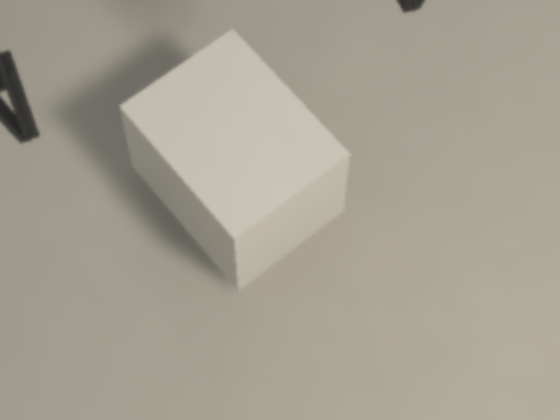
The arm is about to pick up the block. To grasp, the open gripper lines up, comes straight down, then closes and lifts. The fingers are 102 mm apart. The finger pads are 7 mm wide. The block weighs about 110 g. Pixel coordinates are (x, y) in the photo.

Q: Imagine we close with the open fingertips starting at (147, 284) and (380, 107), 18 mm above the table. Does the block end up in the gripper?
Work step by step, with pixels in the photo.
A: Way in: clear.
The fingers overlap it by 27 mm from their tips.
Width at the pads: 46 mm
Once gripped, the pads press on it head-on.
Weight: about 110 g
Center of mass: (235, 160), 15 mm horizontally from the middle of where it's gripped
The pads can hold that.
Answer: Yes.
